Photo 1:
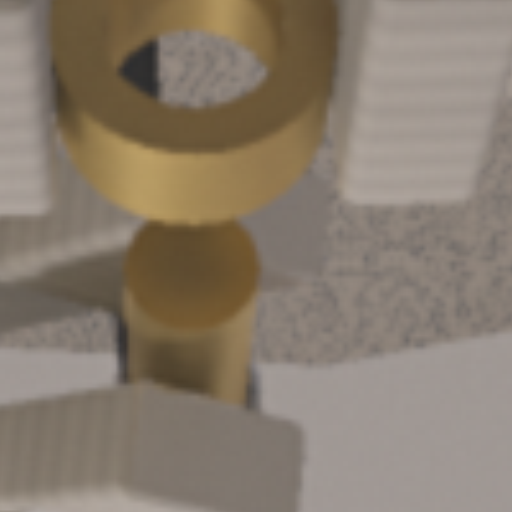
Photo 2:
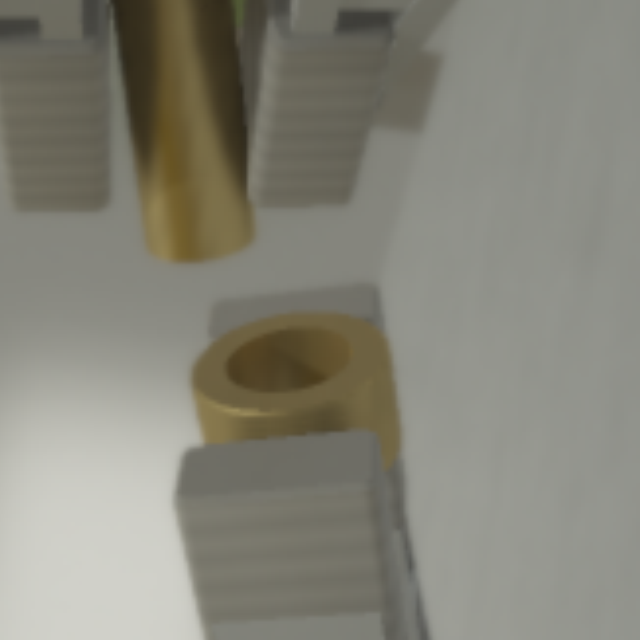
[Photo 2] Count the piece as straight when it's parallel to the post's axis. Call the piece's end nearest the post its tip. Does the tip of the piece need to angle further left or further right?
Further right
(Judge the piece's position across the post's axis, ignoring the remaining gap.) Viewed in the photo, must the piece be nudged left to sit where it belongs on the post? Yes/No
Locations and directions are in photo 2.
Yes
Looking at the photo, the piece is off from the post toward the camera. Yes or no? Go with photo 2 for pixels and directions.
Yes
